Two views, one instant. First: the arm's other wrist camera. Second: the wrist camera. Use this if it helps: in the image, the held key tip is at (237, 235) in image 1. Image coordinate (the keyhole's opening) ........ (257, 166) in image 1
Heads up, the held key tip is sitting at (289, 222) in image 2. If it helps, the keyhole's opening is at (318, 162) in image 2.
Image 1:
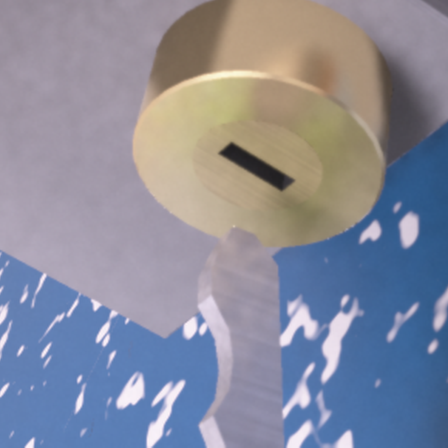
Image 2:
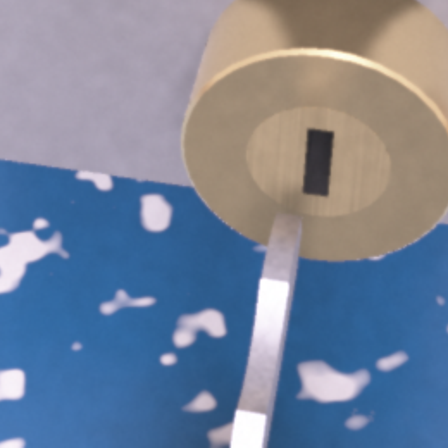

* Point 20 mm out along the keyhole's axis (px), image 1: (231, 309)
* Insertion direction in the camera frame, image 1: [0.15, -0.66, 0.74]
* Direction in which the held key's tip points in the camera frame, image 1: [-0.01, -0.74, 0.67]
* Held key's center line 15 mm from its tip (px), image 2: (264, 356)
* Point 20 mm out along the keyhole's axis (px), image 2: (291, 308)
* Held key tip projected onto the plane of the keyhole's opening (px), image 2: (301, 161)
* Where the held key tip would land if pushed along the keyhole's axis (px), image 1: (248, 174)

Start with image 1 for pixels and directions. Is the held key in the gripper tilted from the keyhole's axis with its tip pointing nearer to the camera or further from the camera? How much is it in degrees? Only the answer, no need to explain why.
5 degrees nearer

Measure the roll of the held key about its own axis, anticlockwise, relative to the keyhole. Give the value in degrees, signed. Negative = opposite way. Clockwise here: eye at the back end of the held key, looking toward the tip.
0

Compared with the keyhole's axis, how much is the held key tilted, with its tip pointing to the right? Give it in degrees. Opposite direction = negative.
-9

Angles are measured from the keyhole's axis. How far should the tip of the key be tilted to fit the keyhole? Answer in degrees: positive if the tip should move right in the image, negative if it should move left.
+9°

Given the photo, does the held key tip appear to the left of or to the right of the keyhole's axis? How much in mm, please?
0.8 mm left

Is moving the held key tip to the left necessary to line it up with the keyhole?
No

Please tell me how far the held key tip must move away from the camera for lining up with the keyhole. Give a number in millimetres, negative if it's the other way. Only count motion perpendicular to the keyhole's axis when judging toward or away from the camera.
-1.6

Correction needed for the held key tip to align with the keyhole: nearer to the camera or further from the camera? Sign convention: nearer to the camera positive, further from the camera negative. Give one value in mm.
+1.6

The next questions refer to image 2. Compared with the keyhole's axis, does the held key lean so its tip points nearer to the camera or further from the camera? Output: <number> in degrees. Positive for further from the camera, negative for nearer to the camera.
-11
